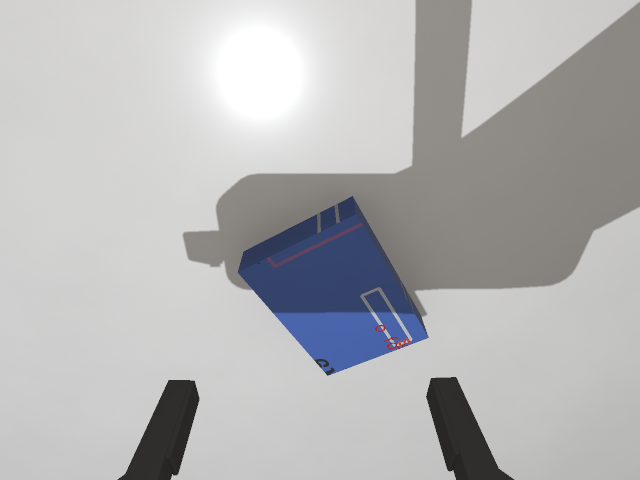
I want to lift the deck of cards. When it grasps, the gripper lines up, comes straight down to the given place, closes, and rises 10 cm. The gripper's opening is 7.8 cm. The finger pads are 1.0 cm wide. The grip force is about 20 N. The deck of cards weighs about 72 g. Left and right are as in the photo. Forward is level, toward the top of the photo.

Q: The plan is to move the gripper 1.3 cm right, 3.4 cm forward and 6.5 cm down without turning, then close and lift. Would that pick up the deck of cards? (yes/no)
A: no

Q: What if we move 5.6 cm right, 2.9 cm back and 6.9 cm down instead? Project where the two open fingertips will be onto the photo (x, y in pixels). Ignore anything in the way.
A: (345, 309) and (488, 308)
